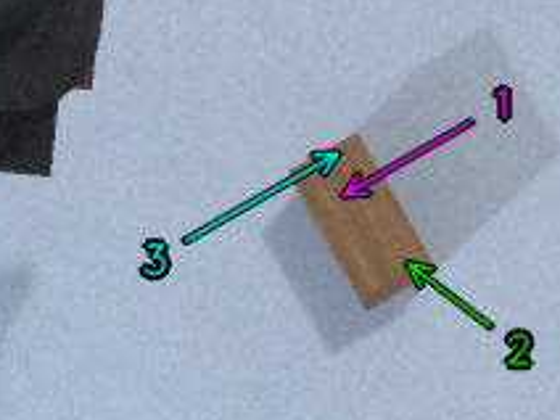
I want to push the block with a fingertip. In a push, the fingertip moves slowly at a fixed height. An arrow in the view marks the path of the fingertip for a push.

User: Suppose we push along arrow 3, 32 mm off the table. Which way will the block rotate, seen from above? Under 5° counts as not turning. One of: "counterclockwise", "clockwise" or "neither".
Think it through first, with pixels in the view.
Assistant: The push goes from (185, 240) to (336, 154).
In the view, it goes mostly right.
The center of mass is at (361, 224). Projected to the push's height, it's at (360, 217).
The push's line passes above the center of mass.
Pushing right, above the center of mass, turns it clockwise.
Answer: clockwise
